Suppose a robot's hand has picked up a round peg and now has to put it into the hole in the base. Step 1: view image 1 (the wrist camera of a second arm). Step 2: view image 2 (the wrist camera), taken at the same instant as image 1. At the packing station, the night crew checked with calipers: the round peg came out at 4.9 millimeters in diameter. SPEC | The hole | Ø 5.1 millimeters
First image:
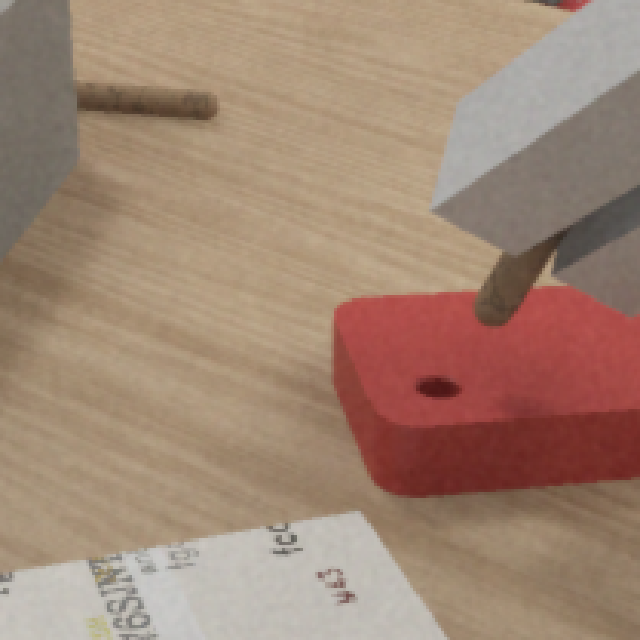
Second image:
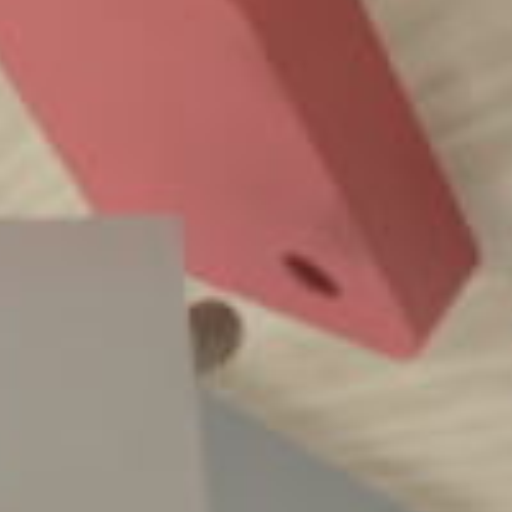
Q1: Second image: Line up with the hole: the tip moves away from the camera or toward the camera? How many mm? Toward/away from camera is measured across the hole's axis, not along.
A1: away, 3.8 mm
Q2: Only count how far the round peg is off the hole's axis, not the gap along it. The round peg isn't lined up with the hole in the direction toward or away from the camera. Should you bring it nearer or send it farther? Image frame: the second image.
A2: Farther
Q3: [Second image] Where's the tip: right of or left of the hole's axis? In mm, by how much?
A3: left, 2.8 mm
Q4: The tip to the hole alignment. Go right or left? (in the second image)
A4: right
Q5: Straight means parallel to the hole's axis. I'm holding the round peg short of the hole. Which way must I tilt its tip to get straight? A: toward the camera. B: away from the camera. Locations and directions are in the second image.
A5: A
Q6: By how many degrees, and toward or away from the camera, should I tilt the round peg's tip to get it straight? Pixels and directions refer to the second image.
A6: 24.1 degrees, toward the camera.
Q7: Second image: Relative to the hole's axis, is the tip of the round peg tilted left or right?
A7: right
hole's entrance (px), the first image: [439, 386]
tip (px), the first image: [483, 323]
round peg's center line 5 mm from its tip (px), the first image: [506, 287]
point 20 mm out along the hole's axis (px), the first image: [447, 223]
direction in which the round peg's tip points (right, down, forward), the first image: [-0.53, 0.80, 0.27]
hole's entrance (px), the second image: [309, 277]
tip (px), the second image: [232, 319]
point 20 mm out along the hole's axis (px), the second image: [159, 486]
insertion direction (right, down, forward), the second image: [0.56, -0.72, 0.41]
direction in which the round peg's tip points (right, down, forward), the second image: [0.65, -0.30, 0.69]
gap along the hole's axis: 7.7 mm
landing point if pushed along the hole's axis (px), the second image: [290, 241]
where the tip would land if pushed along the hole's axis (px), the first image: [479, 384]
